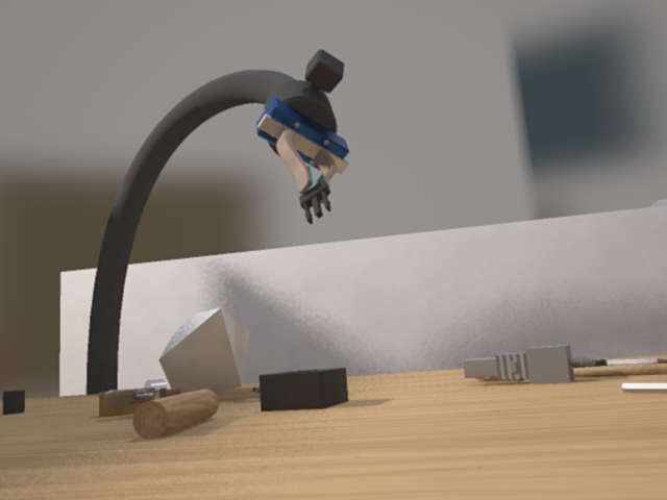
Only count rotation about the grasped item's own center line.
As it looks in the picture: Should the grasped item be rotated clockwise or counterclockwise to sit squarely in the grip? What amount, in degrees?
19.0° counterclockwise
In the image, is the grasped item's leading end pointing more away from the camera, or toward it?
toward
